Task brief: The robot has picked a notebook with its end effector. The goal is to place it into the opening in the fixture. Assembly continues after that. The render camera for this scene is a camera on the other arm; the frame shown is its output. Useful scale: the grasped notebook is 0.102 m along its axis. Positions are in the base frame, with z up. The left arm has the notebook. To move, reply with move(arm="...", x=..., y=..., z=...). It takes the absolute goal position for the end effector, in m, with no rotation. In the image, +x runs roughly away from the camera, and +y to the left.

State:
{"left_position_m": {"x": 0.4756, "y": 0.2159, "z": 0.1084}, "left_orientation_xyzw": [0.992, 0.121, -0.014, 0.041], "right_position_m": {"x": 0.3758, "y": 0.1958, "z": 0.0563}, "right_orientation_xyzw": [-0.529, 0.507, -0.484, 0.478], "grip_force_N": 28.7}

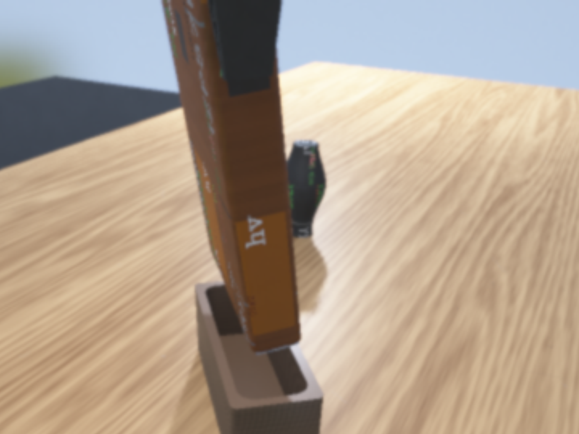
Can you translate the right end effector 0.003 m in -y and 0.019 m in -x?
move(arm="right", x=0.3568, y=0.1928, z=0.0563)
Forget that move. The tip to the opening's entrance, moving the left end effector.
move(arm="left", x=0.4676, y=0.2160, z=0.0978)
